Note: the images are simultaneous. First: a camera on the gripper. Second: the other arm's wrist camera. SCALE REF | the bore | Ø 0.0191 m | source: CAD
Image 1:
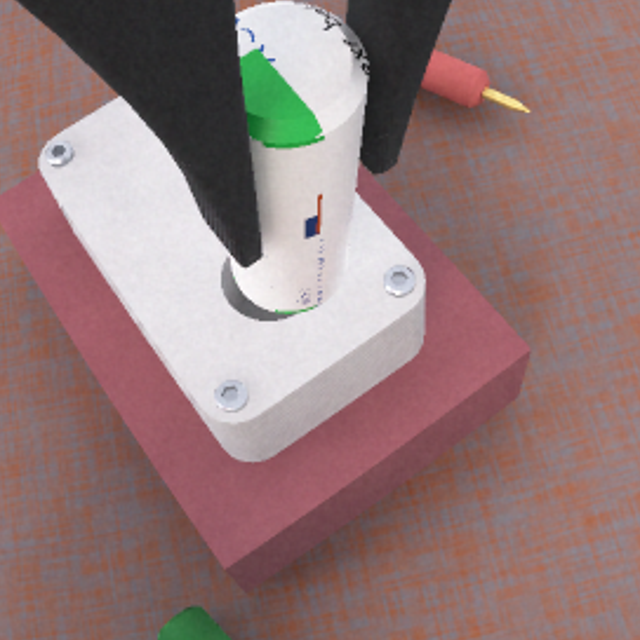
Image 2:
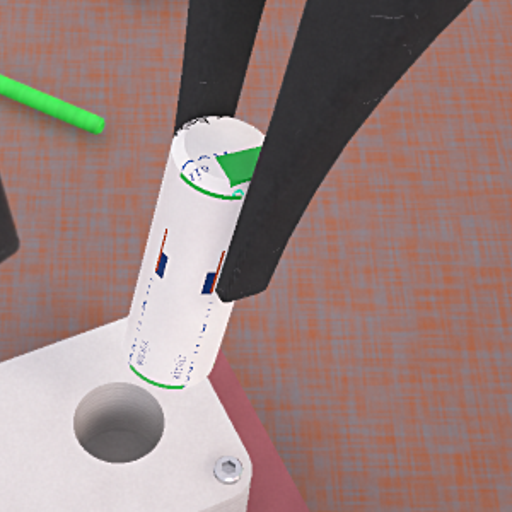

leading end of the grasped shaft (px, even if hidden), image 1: (289, 262)
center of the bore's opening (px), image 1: (271, 274)
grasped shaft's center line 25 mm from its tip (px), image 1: (287, 198)
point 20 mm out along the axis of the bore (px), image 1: (256, 219)
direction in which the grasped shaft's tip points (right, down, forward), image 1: [0.00, 0.42, 0.91]
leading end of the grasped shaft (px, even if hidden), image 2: (167, 355)
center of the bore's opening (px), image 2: (118, 422)
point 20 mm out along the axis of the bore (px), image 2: (119, 371)
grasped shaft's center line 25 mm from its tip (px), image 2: (189, 277)
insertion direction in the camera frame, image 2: [-0.03, 0.66, 0.75]
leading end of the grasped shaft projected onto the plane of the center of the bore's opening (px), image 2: (164, 406)
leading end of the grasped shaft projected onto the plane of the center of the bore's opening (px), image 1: (301, 315)
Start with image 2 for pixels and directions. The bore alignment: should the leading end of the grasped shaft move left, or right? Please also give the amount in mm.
9 mm left
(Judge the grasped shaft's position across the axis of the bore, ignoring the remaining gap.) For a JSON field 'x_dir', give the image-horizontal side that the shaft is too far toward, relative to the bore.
right
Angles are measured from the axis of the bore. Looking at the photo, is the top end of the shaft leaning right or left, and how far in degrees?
Right, 8°
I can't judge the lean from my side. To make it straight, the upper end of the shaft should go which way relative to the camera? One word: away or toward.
toward
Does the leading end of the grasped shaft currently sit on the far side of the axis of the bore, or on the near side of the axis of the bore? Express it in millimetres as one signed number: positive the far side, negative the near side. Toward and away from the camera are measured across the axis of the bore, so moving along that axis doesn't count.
+4
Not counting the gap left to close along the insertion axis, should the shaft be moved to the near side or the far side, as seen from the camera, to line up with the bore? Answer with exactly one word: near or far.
near
